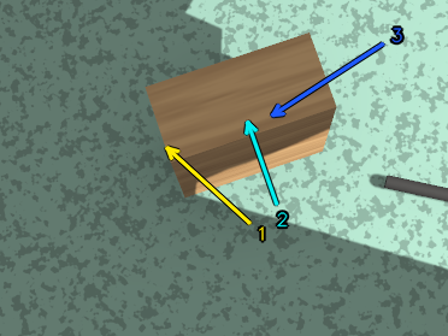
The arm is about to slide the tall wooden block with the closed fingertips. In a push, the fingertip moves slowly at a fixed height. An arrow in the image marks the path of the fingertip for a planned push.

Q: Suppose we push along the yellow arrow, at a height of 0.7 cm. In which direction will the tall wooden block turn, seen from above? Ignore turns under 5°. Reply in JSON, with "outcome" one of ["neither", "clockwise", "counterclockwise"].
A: {"outcome": "clockwise"}
